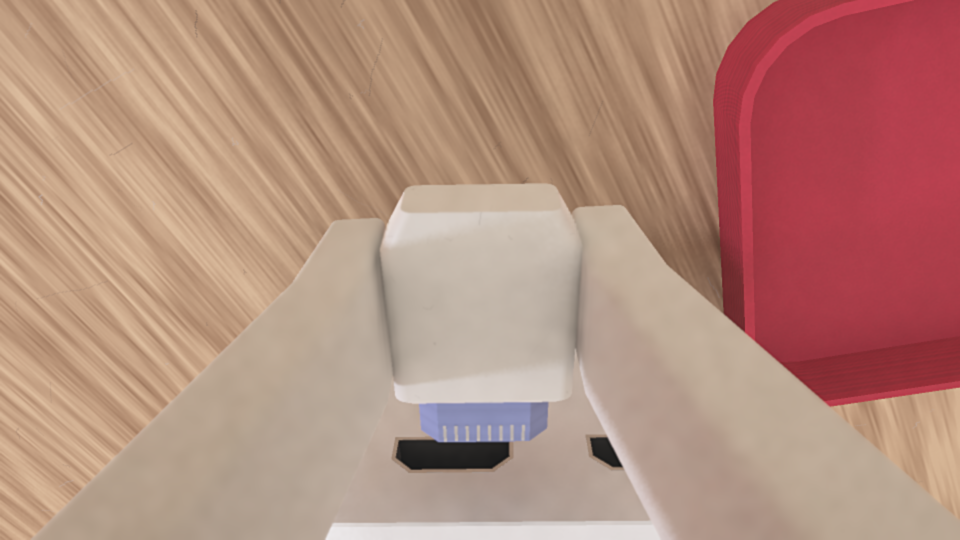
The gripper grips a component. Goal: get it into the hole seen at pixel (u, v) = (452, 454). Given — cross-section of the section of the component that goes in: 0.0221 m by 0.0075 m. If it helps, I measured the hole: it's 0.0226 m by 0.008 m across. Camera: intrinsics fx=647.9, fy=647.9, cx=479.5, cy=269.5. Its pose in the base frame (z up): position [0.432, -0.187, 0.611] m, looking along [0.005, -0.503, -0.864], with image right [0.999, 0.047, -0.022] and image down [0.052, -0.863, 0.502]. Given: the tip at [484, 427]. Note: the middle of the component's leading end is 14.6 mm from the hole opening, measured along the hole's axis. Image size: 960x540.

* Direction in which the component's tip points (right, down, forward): [0.01, 0.86, 0.50]
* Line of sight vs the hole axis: 44 deg
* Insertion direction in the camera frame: [0.04, 0.86, 0.50]
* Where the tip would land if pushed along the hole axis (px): [486, 485]

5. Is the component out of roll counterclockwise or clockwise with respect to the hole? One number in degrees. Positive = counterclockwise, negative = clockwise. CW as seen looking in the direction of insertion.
1

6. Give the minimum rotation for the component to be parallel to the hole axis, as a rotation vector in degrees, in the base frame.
[0, 0, 1]

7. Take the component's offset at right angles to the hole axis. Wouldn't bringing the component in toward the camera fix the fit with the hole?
No

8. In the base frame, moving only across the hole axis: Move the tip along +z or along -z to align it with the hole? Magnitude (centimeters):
-z, 0.79 cm

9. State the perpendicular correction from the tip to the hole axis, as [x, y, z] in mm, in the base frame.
[-6.9, -0.6, -7.9]

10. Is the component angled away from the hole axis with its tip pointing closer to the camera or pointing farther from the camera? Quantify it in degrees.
0 deg

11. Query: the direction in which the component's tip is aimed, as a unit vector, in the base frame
[0.06, -1.00, 0.00]
